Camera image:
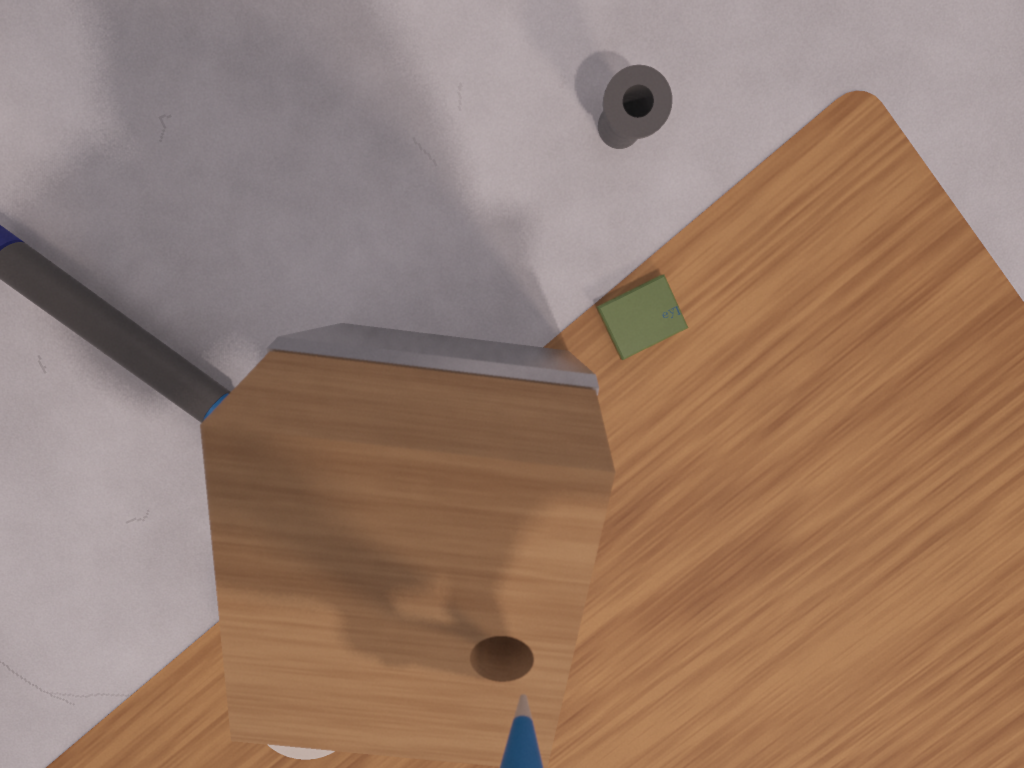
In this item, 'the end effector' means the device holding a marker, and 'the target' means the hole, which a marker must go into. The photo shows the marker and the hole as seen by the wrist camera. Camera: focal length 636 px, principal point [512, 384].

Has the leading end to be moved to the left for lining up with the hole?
Yes
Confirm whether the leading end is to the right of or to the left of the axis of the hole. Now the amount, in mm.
Right, 4.4 mm
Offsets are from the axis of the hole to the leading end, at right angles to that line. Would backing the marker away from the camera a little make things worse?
Yes
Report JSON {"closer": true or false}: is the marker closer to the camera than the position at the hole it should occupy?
{"closer": false}
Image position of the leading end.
[523, 696]
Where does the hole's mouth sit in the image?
[501, 659]
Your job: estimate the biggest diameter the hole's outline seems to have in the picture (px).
64 px
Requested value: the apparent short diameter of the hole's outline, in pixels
46 px
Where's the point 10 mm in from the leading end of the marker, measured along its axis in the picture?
[522, 746]
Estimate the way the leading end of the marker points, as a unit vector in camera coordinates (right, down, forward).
[0.04, -0.45, 0.89]
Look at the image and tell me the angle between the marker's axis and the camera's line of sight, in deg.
53°
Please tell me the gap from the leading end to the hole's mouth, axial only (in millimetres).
7.3 mm
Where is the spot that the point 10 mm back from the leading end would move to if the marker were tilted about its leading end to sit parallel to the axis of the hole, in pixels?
[523, 745]
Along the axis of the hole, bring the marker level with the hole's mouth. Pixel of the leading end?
[523, 665]
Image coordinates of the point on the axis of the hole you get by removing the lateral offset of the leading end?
[500, 690]
